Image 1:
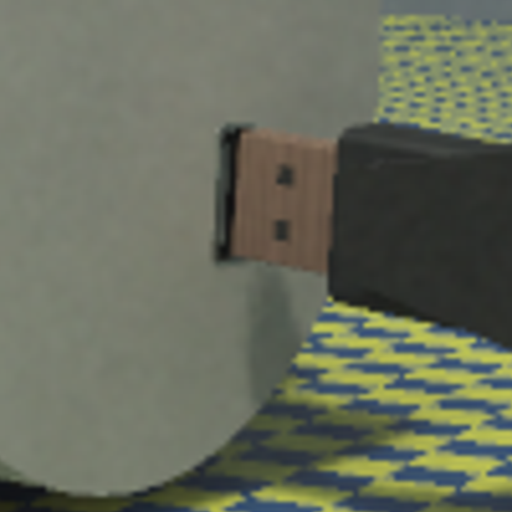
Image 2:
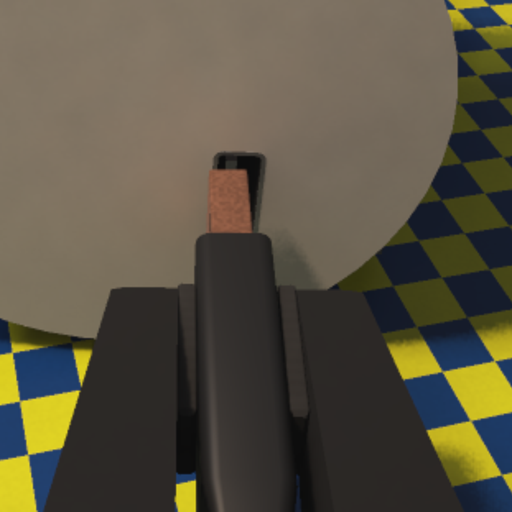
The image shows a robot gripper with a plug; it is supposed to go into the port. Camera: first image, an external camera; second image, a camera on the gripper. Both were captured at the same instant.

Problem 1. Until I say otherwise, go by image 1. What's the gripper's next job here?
Tilt the plug's rear end 3 deg toward the top of the picture, pivoting on its tip. Move the plug 1.5 mm to the far side. Then guide it straight in.

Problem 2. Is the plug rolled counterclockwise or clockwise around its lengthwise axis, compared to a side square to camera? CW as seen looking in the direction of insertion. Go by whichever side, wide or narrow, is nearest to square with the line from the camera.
counterclockwise
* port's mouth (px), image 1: (234, 194)
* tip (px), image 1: (247, 191)
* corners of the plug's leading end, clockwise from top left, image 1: (238, 131), (265, 127), (257, 250), (230, 255)
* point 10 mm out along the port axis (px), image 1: (320, 206)
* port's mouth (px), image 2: (236, 195)
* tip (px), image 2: (225, 204)
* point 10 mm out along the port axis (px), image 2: (239, 253)
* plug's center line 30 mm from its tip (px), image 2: (239, 425)
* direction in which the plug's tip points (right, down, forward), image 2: [-0.02, -0.58, 0.81]
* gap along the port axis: 2.5 mm
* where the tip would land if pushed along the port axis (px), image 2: (225, 190)
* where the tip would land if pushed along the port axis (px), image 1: (226, 188)
